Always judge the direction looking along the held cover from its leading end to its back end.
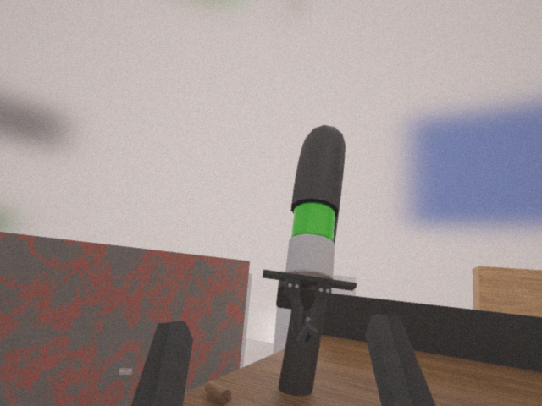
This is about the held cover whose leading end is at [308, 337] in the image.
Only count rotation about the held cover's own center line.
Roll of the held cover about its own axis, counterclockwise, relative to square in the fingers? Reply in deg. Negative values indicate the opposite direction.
-21.7
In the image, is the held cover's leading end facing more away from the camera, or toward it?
toward
